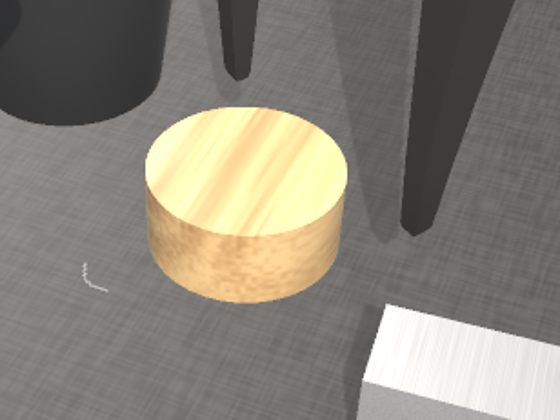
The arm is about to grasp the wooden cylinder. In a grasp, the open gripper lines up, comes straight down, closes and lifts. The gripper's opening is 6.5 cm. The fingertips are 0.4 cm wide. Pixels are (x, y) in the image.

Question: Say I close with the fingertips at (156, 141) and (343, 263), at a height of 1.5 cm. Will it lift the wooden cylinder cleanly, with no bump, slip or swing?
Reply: Yes.
